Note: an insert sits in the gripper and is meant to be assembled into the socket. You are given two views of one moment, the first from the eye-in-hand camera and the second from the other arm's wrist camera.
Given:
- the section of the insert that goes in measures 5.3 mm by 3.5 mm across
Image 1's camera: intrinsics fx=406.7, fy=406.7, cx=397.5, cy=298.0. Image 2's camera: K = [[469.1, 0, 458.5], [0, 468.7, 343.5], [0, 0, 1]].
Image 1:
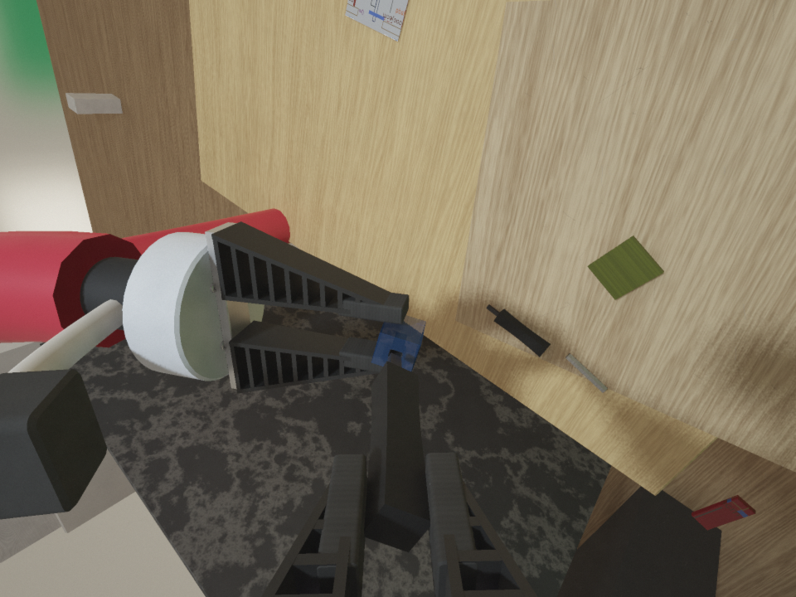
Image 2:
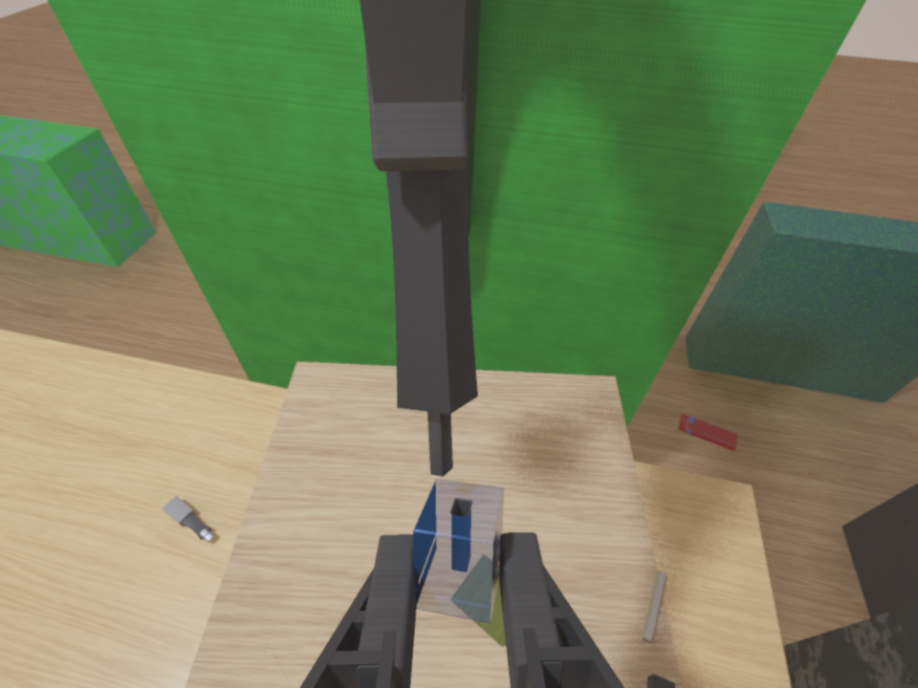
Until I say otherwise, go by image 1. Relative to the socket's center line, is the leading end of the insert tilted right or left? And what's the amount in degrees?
Left, 9.4°
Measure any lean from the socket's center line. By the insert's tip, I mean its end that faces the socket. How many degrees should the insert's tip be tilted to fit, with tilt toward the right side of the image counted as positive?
9.4°
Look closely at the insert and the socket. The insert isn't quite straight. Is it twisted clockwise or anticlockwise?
clockwise
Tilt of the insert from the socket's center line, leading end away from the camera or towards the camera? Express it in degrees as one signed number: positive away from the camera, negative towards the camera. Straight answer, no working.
4.3
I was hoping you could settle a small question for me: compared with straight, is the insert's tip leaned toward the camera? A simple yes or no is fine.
No
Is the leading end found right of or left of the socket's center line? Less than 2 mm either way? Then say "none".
none
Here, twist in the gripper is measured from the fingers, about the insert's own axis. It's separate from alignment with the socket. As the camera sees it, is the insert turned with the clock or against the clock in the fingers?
with
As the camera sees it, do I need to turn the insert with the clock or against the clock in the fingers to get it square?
against
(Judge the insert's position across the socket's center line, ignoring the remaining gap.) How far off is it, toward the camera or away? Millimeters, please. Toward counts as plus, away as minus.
+4.7 mm
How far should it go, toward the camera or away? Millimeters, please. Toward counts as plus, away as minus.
-4.7 mm
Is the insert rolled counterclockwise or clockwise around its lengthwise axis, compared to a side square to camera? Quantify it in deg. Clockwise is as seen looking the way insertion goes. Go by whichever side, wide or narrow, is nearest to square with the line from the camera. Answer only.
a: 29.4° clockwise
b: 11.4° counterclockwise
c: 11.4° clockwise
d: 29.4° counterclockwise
a
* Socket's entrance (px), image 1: [395, 354]
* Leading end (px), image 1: [394, 357]
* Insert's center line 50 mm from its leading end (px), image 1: [395, 440]
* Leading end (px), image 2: [441, 471]
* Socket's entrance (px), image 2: [461, 506]
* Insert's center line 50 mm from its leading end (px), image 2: [432, 251]
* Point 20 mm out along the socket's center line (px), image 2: [462, 432]
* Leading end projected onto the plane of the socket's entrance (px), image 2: [442, 504]
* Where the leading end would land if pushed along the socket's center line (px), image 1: [397, 346]
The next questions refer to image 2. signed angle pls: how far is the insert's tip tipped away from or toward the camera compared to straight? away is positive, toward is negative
-10.0°
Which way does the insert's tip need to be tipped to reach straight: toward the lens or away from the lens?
Away from the lens, by 10.0°.
